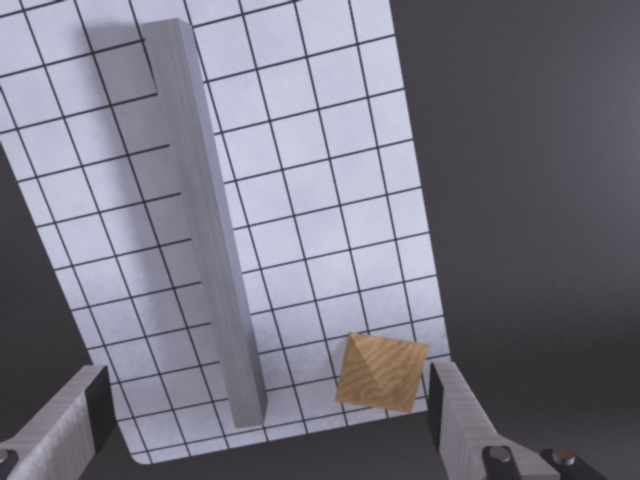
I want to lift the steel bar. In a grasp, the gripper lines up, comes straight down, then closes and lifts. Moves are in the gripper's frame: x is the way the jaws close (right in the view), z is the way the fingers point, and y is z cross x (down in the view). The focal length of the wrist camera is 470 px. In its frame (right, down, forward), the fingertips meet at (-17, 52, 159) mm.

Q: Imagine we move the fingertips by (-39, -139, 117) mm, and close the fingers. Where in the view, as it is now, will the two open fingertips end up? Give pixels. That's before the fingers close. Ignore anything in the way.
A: (96, 12) and (312, 9)

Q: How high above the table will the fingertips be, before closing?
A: 6 mm

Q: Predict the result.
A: It swings in the fingers, since they grip too far from its center of mass.

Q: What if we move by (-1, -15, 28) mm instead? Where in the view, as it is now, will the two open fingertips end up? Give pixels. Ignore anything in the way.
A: (136, 319) and (413, 317)

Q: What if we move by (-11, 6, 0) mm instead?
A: (82, 411) and (394, 408)

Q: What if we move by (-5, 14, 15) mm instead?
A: (121, 403) and (404, 401)

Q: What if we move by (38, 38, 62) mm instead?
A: (255, 385) and (474, 383)

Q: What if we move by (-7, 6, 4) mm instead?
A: (99, 402) and (404, 399)

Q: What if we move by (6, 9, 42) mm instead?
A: (171, 355) and (420, 353)

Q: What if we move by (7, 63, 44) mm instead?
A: (185, 455) and (415, 454)
